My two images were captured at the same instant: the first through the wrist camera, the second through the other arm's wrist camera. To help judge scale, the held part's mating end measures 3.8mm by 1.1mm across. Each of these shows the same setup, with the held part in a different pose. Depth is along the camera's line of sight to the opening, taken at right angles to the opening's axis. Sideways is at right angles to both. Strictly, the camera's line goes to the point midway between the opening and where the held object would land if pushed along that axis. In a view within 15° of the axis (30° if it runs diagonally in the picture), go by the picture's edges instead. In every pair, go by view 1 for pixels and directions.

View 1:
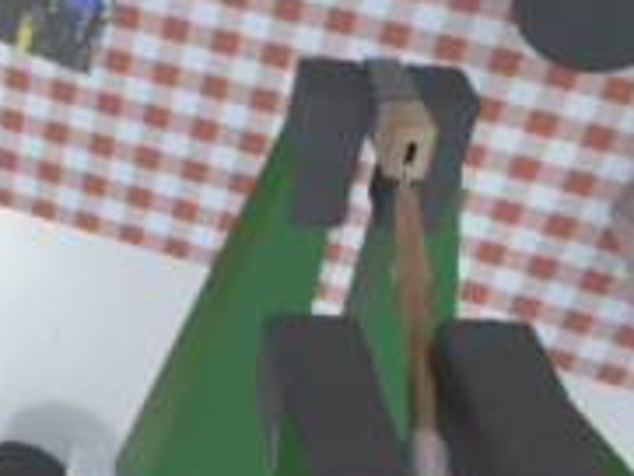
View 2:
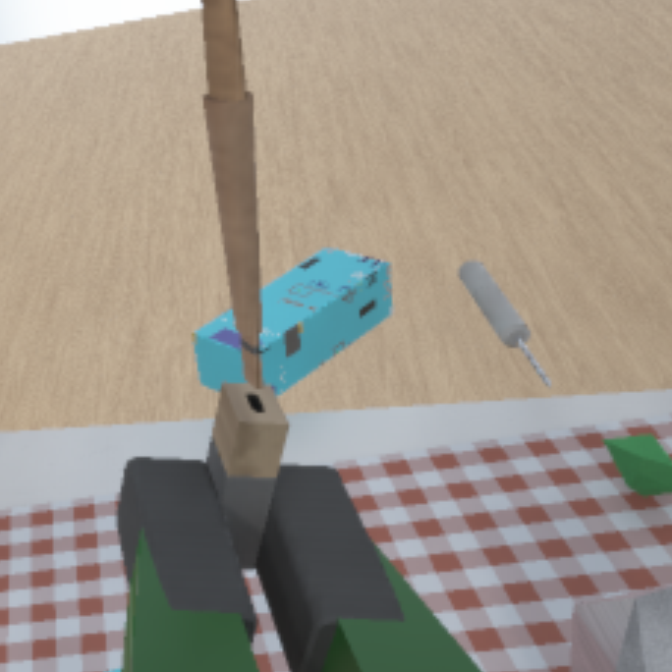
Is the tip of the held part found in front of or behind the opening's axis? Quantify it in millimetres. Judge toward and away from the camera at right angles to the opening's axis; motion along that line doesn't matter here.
Behind, 1 mm
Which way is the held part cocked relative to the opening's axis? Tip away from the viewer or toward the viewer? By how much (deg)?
Away, 13 deg
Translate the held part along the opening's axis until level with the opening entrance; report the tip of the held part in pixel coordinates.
(398, 163)

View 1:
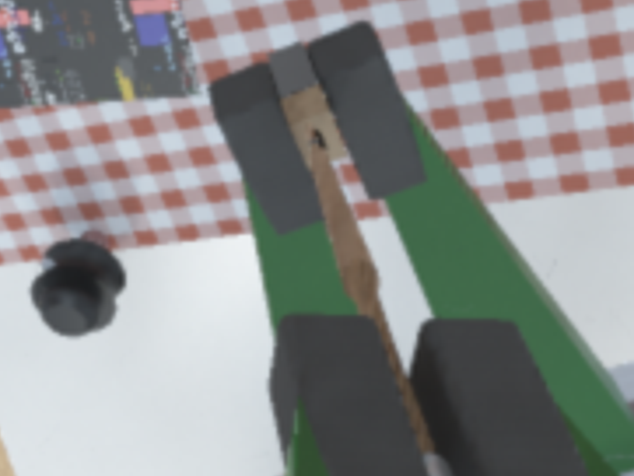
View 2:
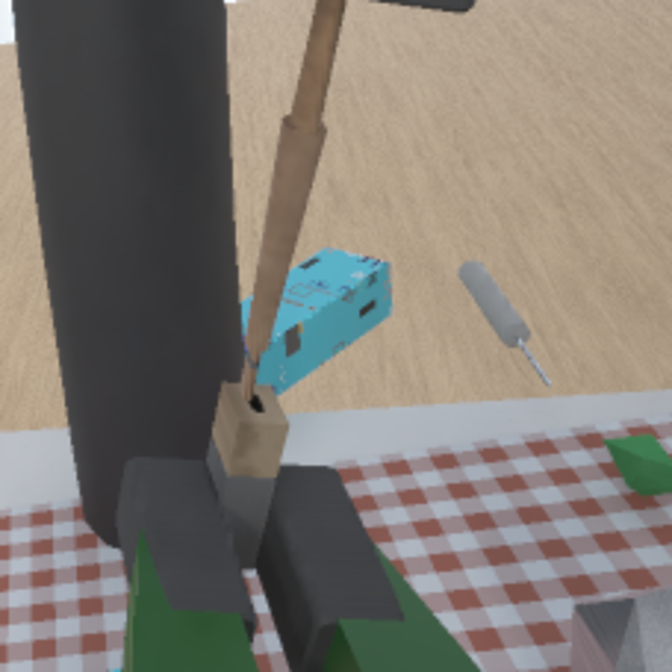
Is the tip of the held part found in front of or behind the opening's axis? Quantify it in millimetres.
In front, 2 mm
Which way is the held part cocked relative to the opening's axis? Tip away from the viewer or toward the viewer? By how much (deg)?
0 deg
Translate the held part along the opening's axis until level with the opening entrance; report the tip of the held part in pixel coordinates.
(309, 132)
